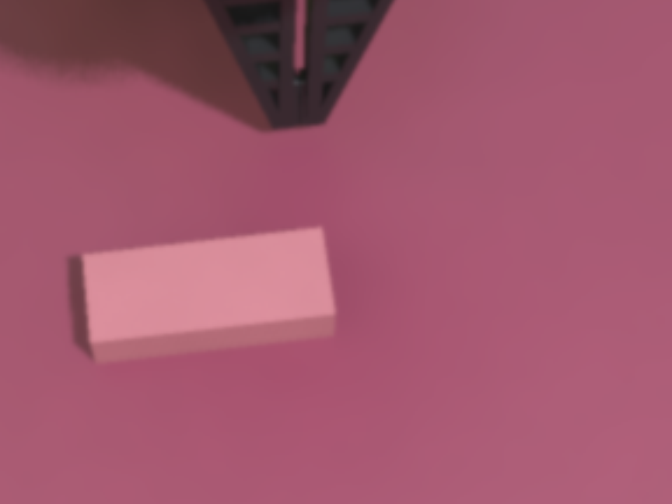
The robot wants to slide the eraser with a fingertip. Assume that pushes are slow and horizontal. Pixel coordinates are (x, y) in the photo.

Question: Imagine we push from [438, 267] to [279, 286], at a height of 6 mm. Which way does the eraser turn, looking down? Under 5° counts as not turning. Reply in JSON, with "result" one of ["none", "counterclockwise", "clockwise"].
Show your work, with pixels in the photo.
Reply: In the photo, it goes mostly left.
The center of mass is at [208, 295].
The push's line passes through the center of mass.
Pushing left, through the center of mass, slides it with almost no turn.
Answer: {"result": "none"}
